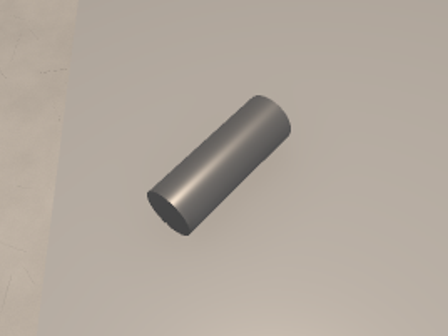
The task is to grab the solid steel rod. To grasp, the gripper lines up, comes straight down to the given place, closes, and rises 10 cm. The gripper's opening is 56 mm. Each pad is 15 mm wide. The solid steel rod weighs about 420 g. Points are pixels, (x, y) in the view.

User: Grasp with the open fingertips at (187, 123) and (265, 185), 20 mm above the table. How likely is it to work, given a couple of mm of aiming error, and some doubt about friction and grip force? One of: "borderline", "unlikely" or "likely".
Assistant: borderline
